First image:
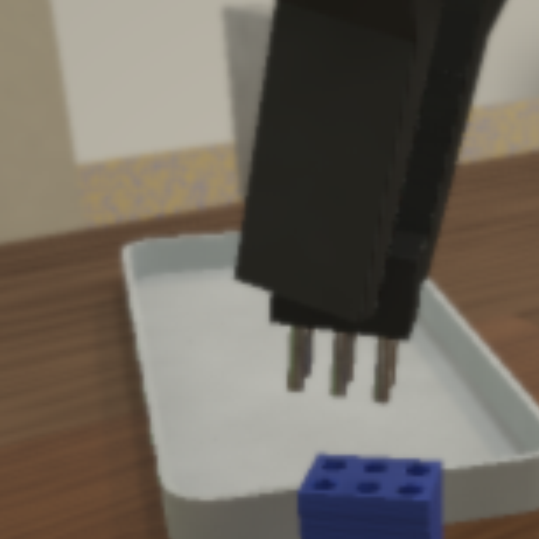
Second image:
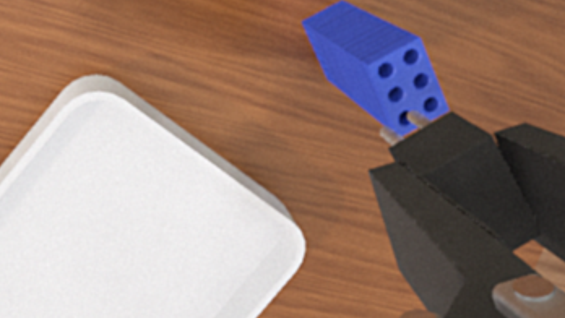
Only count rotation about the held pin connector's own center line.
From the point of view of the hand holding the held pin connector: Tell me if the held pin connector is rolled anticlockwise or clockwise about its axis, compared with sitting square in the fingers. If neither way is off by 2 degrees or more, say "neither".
Anticlockwise

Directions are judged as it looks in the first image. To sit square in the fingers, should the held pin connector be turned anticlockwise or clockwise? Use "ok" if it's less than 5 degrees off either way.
Clockwise

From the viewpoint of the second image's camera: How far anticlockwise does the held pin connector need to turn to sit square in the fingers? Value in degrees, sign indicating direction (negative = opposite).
-13
